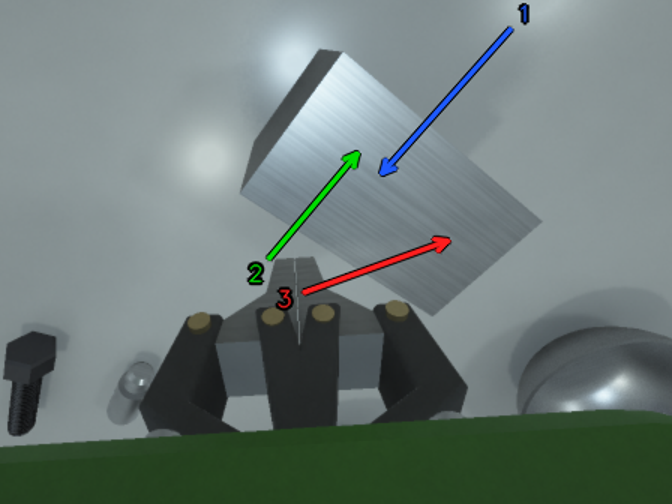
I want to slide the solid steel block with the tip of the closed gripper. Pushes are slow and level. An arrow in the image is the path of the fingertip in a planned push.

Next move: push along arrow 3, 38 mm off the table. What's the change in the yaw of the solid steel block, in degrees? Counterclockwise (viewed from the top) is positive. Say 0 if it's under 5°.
34
